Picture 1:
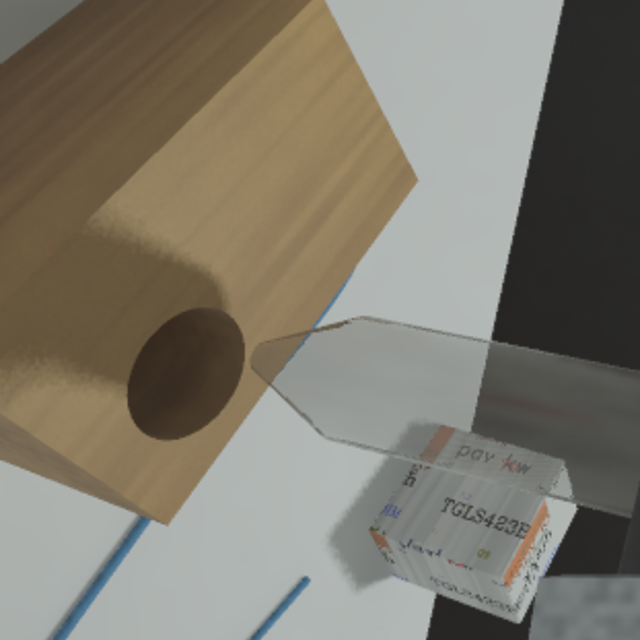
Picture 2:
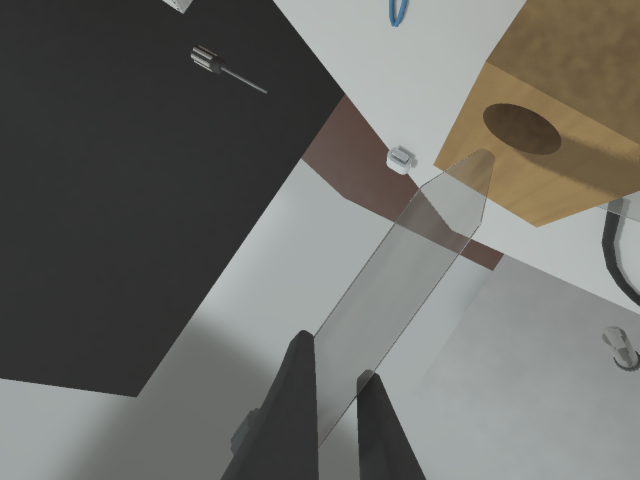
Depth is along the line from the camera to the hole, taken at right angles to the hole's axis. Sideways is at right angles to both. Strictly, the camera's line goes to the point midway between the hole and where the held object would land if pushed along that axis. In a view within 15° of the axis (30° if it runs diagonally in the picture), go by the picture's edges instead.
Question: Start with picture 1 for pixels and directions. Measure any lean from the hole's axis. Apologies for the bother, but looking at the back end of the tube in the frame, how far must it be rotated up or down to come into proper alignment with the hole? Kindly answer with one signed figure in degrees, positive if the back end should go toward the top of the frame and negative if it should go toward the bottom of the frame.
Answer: -3°

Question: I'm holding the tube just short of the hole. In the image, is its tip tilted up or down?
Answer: Down

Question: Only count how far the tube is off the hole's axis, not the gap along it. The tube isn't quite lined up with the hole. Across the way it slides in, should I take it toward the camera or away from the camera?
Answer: toward

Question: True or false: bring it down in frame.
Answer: True

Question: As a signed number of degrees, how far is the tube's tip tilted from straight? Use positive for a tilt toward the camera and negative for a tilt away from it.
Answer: +3°
